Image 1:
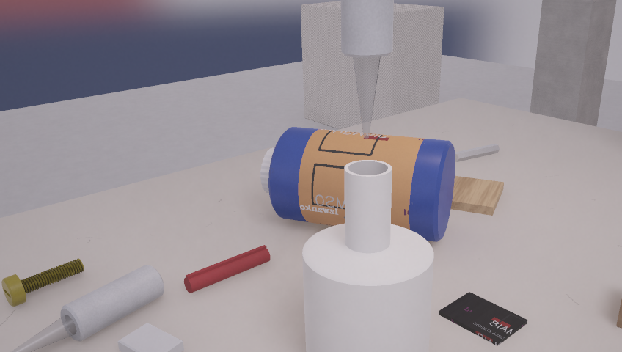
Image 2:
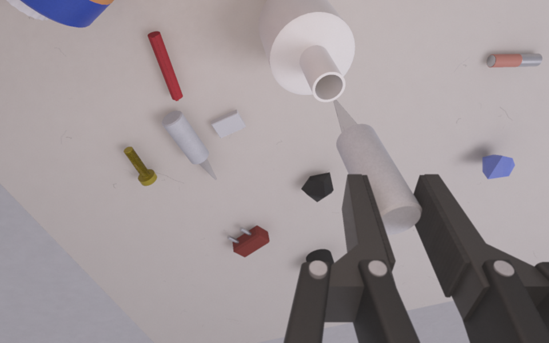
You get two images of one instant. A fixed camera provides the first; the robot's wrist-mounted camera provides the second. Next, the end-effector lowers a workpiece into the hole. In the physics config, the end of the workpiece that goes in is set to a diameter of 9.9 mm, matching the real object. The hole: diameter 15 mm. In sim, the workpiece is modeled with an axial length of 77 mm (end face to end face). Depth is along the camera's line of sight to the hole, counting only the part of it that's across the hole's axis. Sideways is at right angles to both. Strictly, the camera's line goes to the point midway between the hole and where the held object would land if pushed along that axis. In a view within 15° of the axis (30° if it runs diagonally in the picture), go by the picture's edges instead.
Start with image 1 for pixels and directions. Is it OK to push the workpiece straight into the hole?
Yes. It's lined up and straight, so push it straight in.
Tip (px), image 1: (366, 137)
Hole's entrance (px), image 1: (368, 167)
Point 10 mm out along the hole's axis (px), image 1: (368, 142)
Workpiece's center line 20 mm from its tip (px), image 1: (366, 83)
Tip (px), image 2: (335, 101)
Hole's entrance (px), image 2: (328, 87)
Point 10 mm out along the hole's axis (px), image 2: (334, 97)
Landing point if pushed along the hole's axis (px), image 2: (328, 88)
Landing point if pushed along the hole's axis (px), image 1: (366, 168)
